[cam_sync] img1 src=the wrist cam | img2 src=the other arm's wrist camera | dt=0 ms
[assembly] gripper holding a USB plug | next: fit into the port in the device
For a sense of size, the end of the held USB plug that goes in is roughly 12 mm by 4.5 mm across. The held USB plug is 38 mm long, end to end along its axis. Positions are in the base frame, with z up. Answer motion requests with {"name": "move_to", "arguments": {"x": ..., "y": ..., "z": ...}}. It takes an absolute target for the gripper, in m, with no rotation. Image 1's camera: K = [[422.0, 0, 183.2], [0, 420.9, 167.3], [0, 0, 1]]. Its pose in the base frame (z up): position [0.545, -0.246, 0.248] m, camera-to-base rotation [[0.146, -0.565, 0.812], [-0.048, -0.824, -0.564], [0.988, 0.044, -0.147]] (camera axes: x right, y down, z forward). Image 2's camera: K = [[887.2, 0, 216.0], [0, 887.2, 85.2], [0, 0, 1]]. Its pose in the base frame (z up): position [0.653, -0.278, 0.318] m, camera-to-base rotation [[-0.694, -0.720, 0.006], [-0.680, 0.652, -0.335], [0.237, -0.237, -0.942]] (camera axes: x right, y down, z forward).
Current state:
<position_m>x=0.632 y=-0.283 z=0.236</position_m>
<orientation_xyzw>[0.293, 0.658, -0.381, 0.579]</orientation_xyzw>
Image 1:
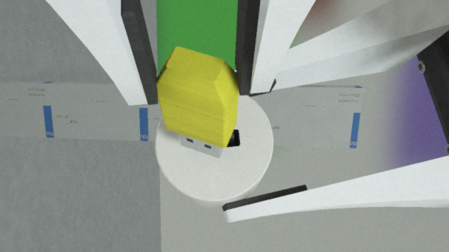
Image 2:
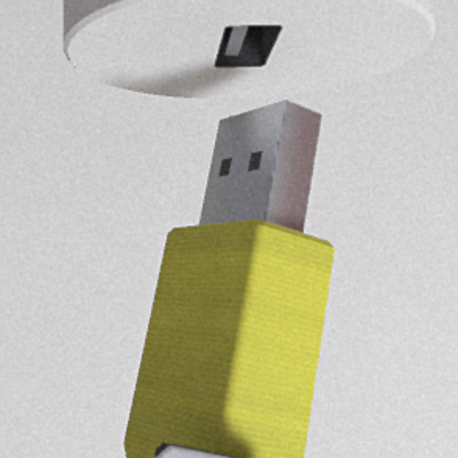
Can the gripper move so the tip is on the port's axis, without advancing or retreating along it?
{"name": "move_to", "arguments": {"x": 0.634, "y": -0.281, "z": 0.240}}
